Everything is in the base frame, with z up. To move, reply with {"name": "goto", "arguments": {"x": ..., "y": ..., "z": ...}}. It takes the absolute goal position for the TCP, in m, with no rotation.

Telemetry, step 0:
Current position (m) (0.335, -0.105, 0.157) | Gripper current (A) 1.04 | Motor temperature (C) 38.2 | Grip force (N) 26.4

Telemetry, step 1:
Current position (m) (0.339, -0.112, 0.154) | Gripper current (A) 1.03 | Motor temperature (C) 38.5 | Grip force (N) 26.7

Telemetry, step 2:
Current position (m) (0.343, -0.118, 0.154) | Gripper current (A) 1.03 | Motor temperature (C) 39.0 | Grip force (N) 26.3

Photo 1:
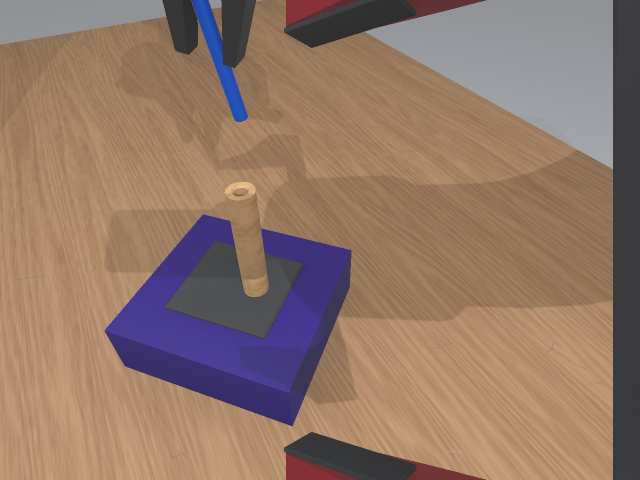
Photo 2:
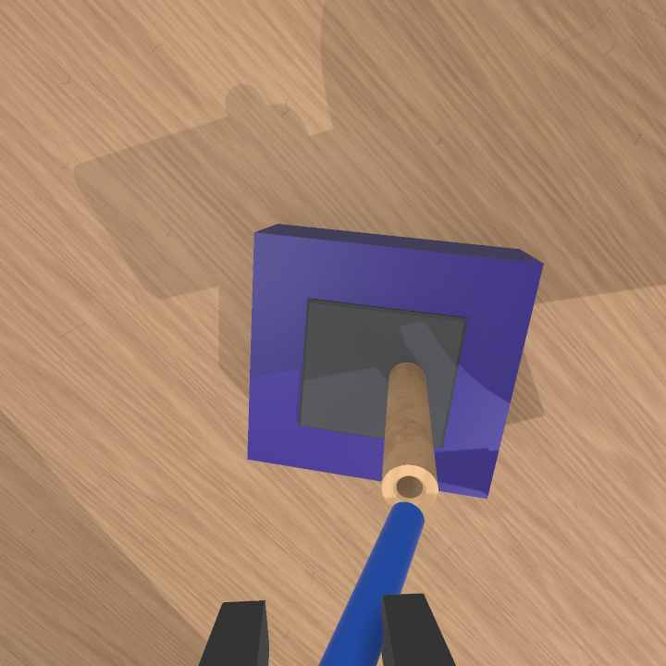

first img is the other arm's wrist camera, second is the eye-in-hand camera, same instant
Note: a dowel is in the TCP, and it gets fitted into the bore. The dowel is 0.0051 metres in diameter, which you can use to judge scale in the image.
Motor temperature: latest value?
39.0 C

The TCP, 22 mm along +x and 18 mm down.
{"name": "goto", "arguments": {"x": 0.365, "y": -0.118, "z": 0.136}}

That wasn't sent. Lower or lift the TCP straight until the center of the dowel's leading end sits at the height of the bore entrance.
{"name": "goto", "arguments": {"x": 0.343, "y": -0.118, "z": 0.132}}
